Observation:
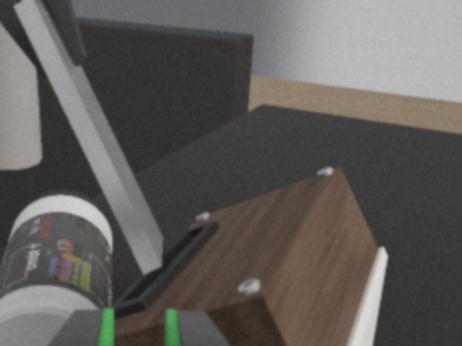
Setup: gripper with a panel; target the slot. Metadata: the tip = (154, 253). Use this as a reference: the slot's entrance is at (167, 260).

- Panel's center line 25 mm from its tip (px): (126, 194)
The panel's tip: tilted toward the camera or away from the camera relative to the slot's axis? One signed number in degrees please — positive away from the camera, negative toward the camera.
-4
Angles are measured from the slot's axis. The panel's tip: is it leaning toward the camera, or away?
toward
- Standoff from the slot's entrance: 6 mm
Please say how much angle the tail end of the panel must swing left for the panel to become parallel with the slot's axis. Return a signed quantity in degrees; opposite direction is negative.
+1
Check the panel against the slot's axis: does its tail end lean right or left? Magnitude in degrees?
1 degree right
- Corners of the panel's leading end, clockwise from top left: (149, 243), (163, 237), (161, 266), (143, 274)
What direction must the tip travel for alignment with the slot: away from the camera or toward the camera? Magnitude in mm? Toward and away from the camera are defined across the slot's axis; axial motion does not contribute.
Can't tell exactly from this view: somewhere between 1 mm away and 12 mm away. A closer look or another angle would help.
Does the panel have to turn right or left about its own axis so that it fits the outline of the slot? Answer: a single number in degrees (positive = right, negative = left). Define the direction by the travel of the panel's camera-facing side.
-28
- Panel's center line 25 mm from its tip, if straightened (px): (125, 195)
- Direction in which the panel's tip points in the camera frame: [0.43, 0.90, 0.06]
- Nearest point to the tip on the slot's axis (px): (160, 247)
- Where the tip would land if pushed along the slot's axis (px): (161, 266)
